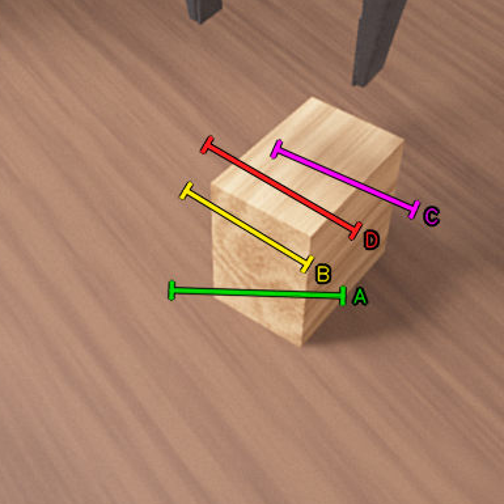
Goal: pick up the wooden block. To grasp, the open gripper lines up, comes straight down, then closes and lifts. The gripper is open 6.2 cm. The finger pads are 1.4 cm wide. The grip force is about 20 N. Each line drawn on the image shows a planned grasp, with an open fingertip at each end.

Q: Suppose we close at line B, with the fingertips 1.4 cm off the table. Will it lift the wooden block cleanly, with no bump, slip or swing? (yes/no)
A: no
